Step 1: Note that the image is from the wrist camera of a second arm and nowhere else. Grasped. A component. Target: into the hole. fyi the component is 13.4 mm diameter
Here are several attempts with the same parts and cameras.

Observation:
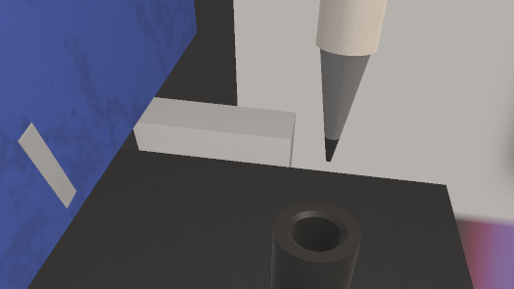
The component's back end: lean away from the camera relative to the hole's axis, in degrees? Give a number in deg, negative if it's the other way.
0
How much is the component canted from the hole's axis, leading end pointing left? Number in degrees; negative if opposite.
0
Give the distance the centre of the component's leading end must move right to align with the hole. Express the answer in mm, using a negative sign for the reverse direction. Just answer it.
-0.3

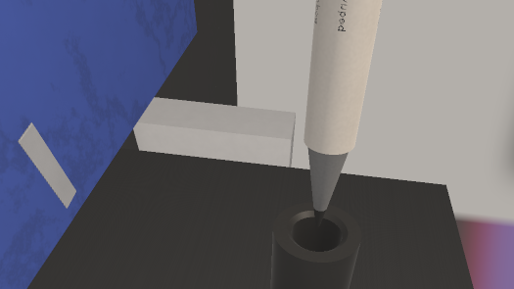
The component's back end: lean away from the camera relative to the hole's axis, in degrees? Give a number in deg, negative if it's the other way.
0
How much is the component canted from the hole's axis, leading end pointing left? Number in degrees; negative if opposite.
0
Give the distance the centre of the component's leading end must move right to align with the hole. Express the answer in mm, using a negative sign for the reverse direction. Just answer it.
0.1
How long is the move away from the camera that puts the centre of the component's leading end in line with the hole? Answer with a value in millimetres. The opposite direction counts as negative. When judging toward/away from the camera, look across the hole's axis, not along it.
-0.6

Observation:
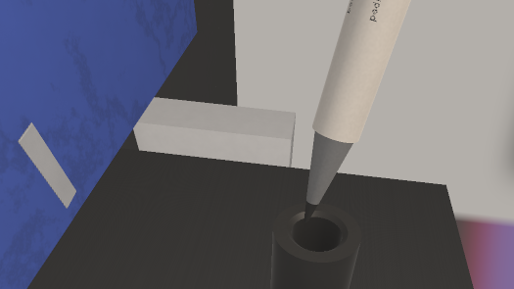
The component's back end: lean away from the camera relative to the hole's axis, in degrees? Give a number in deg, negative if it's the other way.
11
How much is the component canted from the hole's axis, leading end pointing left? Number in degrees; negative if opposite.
10
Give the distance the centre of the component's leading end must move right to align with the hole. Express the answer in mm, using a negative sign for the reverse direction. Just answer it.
3.8
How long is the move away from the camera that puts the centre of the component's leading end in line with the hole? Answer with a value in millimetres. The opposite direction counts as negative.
-1.5

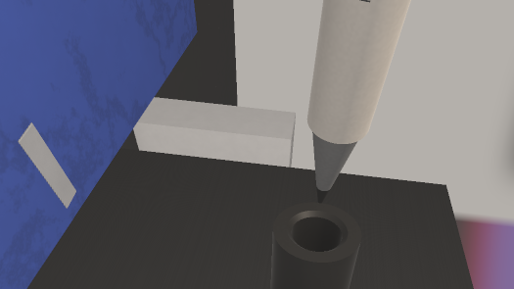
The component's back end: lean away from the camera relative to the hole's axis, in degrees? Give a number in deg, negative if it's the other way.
-16
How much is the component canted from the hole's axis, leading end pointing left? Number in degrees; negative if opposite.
3
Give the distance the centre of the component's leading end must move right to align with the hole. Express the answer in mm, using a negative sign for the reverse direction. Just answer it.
0.3
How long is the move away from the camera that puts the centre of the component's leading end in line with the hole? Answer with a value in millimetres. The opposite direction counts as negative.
4.9

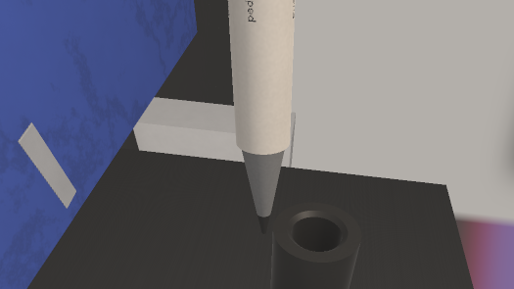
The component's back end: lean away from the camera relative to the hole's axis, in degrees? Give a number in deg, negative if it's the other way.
3
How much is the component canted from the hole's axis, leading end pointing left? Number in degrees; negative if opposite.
-2
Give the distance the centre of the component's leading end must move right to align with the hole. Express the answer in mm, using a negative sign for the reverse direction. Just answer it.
16.1
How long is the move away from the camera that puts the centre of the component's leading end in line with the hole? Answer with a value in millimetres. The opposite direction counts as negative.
6.0

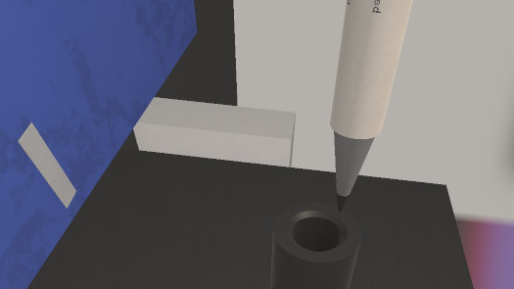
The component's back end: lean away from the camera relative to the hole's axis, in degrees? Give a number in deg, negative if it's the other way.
-2
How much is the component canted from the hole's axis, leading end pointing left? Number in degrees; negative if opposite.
0
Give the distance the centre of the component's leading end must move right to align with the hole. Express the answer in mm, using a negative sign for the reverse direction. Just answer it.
-5.9
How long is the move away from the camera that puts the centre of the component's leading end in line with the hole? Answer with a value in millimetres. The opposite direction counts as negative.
-5.0

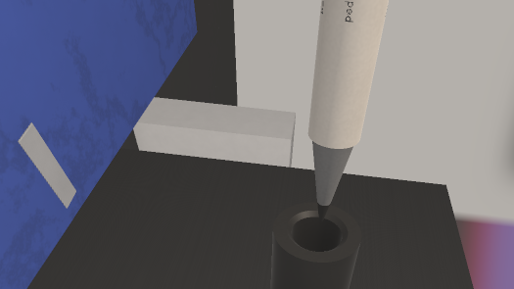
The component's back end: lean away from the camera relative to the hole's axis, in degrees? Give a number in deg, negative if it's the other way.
-1
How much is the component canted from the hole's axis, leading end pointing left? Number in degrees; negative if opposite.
0
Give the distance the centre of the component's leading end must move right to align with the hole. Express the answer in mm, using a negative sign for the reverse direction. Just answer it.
-0.7
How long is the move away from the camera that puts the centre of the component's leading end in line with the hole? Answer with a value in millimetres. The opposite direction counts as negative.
-0.8

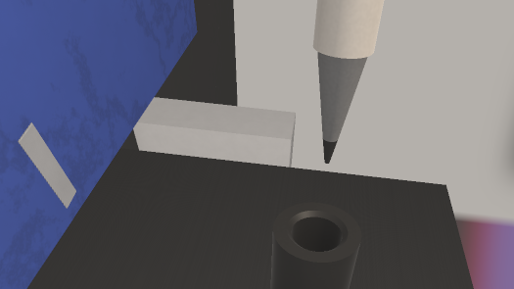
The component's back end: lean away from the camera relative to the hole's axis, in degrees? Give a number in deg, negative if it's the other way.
0
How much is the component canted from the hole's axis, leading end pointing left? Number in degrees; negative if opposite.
0
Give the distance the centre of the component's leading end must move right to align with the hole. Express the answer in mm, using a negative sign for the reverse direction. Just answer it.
0.0
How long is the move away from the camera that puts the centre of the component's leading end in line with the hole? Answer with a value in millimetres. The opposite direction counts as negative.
0.0
